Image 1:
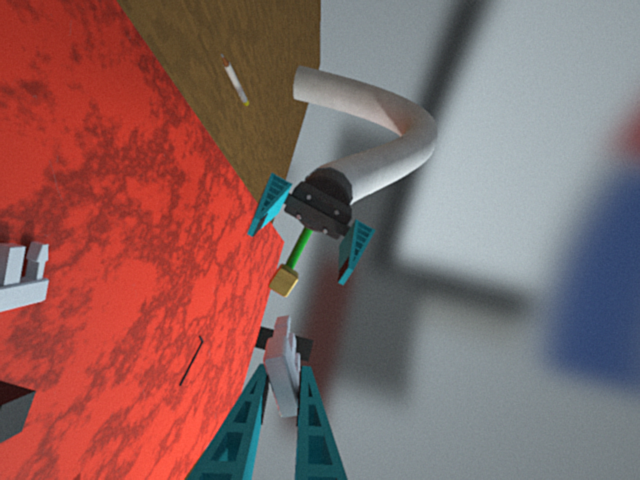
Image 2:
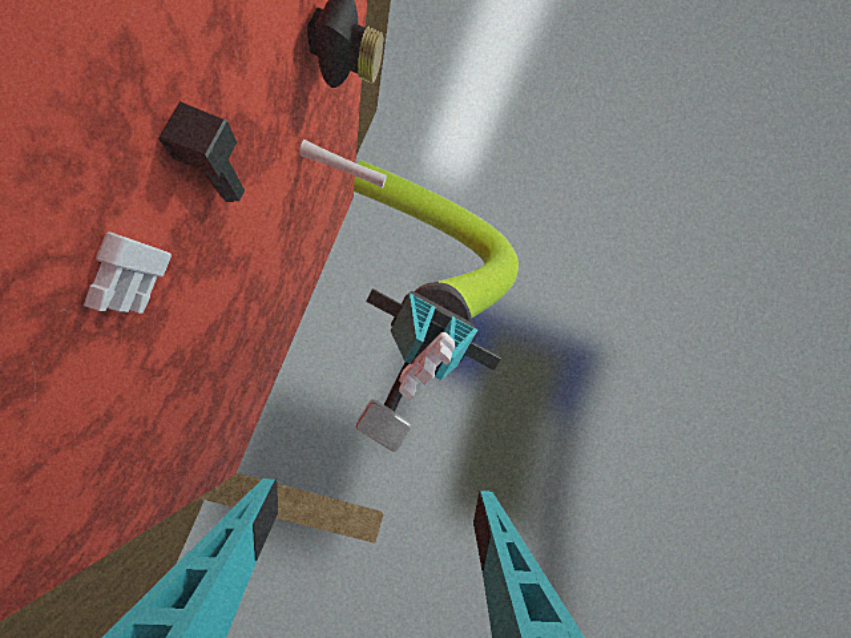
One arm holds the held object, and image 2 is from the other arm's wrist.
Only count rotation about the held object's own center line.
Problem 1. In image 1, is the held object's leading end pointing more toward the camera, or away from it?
away
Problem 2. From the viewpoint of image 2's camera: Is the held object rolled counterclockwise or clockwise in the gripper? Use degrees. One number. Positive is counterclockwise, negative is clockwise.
-16
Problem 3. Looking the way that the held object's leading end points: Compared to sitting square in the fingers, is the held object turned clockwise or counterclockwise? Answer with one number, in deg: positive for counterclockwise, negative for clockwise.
16
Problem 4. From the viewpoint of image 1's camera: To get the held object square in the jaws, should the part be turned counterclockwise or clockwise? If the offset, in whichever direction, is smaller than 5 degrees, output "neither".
clockwise
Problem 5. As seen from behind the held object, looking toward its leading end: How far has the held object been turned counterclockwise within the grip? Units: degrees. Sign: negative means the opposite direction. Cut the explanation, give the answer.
16
